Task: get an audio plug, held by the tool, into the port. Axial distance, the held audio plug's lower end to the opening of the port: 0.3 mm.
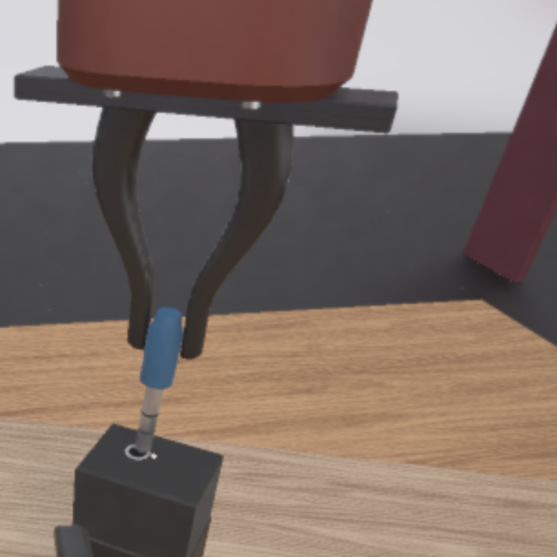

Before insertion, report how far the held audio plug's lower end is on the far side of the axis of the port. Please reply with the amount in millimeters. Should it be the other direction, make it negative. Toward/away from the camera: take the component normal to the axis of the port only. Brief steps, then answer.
Tip at (142, 449), port at (137, 451)
Gap along the axis ≈ 0.3 mm
Pushed straight in, it lands at (142, 449)
Its miss has a component of 2.6 px further from the camera
Scale that way ≈ 1.55 px/mm
Offset = 2.6 / 1.55 = 1.7 mm
=> 1.7
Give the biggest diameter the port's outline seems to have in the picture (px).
19 px
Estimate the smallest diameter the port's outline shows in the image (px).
11 px
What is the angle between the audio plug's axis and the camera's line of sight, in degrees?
54°
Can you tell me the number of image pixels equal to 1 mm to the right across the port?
2.7
